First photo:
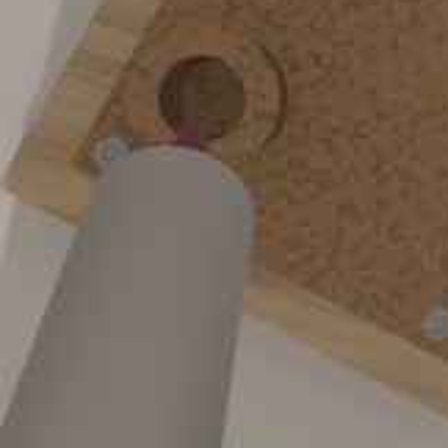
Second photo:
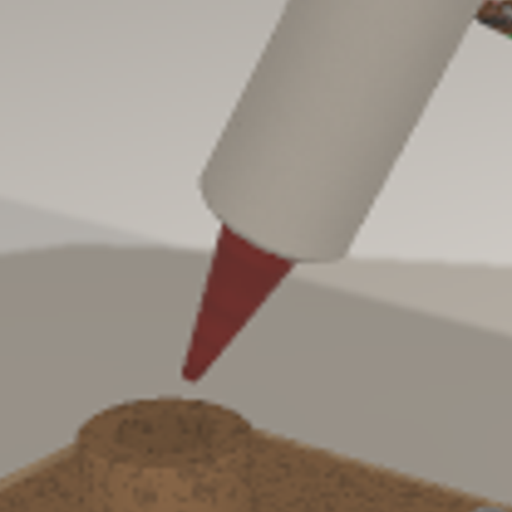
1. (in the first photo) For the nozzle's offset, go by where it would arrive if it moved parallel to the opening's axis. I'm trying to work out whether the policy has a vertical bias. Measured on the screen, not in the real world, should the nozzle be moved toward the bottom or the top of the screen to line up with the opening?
Top

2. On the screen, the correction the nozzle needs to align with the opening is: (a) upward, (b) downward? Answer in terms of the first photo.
(a) upward

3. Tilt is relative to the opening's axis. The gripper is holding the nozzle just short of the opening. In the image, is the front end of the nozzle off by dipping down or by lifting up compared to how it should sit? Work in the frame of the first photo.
up
